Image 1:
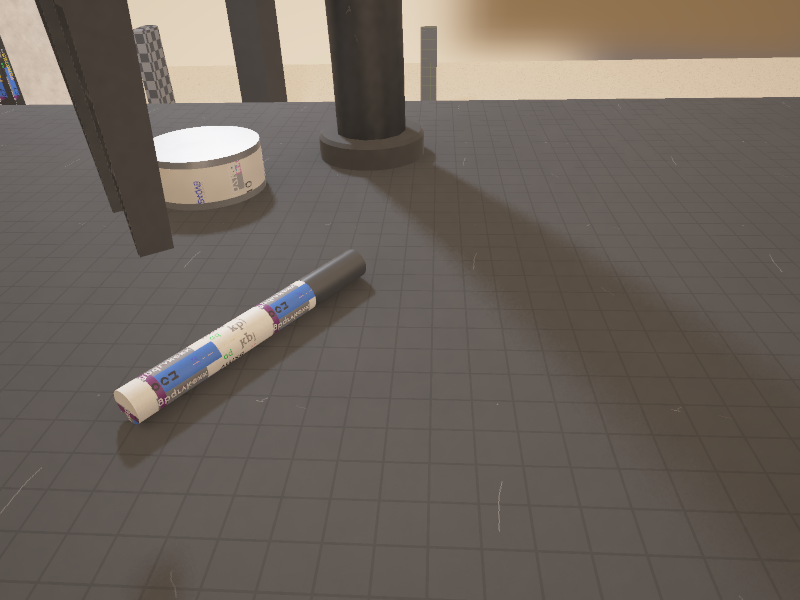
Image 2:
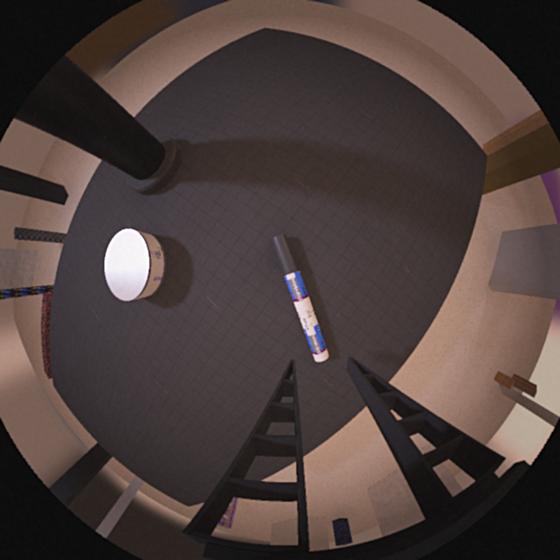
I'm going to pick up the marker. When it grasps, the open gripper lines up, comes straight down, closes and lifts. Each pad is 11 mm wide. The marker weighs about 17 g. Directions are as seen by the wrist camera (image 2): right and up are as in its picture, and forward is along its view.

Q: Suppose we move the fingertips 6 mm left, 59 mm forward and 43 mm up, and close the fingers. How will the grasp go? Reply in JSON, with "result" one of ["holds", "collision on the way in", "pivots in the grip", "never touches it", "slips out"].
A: {"result": "slips out"}

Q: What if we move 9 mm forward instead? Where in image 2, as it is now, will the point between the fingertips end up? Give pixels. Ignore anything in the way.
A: (319, 360)

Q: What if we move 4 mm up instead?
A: (321, 360)

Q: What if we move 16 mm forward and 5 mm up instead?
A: (318, 352)

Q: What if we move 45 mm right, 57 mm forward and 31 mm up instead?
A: (353, 311)

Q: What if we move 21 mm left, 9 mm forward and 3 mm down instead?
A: (293, 364)

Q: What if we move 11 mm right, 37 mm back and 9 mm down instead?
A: (349, 399)
